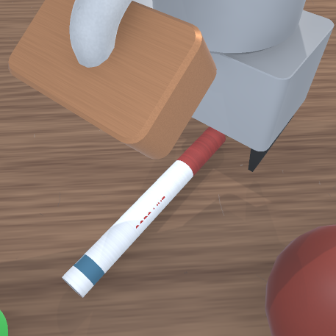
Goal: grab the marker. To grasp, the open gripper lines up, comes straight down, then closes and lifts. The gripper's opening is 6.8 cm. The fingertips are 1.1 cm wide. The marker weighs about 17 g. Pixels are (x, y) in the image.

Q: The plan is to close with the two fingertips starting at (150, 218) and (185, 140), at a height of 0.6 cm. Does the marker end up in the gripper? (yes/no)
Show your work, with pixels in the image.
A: Way in: a finger hits the marker at (143, 209).
Answer: no
